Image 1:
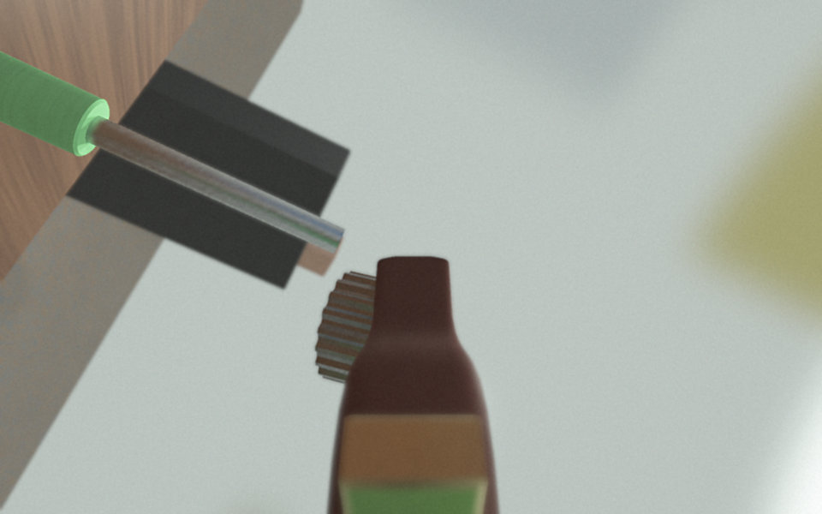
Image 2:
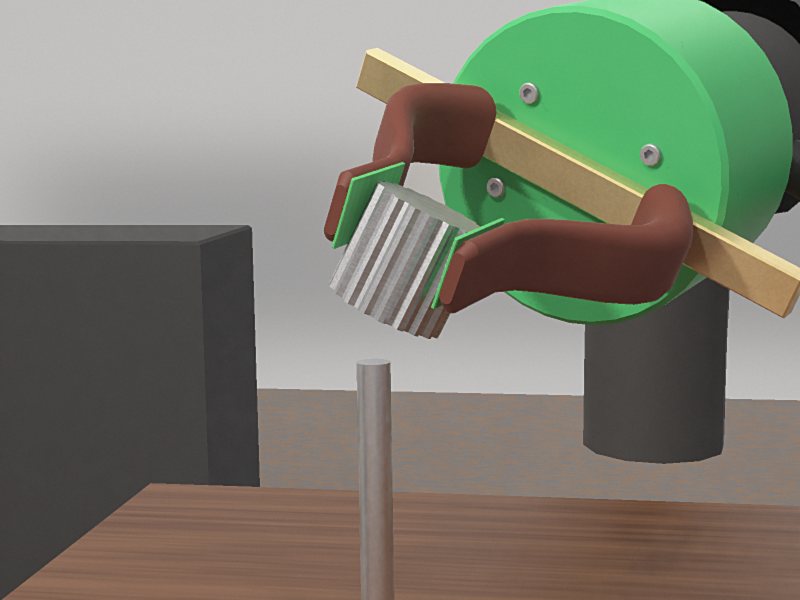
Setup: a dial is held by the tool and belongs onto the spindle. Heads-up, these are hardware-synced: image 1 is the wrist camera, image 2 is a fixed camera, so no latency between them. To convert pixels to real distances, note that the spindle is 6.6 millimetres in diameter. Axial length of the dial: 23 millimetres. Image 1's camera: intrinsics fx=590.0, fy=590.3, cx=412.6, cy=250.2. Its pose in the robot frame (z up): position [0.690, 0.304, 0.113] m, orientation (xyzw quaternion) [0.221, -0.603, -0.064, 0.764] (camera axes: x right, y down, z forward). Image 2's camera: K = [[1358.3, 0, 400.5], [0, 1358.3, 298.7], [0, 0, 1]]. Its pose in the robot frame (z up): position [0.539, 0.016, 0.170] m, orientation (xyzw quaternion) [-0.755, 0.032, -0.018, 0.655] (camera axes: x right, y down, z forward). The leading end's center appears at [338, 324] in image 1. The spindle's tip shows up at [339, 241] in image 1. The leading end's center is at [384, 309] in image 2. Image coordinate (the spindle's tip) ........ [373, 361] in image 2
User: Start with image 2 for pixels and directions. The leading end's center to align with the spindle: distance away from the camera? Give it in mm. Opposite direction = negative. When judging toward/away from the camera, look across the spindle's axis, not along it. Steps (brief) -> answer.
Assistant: Image 2: leading end at [384, 309], spindle at [373, 361]
Image 1: leading end at [338, 324], spindle at [339, 241]
Let g be the gap along the axis, d the offset away from image 2's camera, and s the offset to the right in image 2
s ≈ 2.3 mm
In image 2 it looks 10.7 mm out along the axis: 0.98 g + 0.19 d = 10.7
In image 1 it looks 17.4 mm across the axis (down is positive): 0.96 d - 0.28 s = 17.4
Solving: g = 7.3 mm, d = 18.8 mm
Final answer: -18.8
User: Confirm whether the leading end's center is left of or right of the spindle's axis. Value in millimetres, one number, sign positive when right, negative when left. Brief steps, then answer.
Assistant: Leading end at [384, 309], spindle at [373, 361]
Gap along the axis ≈ 7.3 mm
Pushed straight on, it lands at [384, 344]
Its miss has a component of 11.7 px right
Scale that way ≈ 5.04 px/mm
Offset = 11.7 / 5.04 = 2.3 mm
Final answer: 2.3
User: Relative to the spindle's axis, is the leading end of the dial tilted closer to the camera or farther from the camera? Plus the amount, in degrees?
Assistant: 5° farther
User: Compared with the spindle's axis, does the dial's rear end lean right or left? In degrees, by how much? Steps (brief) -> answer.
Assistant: Leading end at [384, 309]
20 mm back along its center line: [427, 222]
If it were straight, that would be at [382, 211]
The difference has a component of 44.1 px right
At about 4.95 px/mm, that's 44.1 / 4.95 = 8.9 mm
Its rear end leans asin(8.9 / 20) = 26° that way, so its leading end points left
Final answer: 26° right
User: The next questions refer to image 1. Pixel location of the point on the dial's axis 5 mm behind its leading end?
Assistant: [359, 329]
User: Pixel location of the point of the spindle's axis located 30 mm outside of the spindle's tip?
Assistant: [449, 291]
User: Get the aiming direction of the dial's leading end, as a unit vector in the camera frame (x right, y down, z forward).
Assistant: [-0.95, -0.20, 0.24]
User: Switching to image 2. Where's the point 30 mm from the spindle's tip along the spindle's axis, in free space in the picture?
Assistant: [370, 205]
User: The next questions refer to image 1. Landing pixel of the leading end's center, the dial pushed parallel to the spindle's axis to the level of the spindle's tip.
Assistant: [309, 311]
